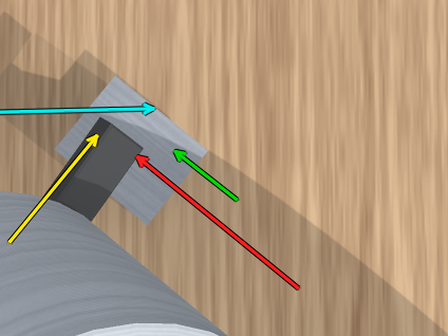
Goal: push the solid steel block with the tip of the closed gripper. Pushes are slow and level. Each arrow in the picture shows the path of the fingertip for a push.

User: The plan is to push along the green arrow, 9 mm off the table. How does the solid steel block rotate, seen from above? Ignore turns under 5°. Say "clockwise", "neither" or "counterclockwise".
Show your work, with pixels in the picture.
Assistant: The push goes from [236, 199] to [175, 151].
In the picture, it goes mostly left.
The center of mass is at [130, 153].
The push's line passes above the center of mass.
Pushing left, above the center of mass, turns it counterclockwise.
Answer: counterclockwise
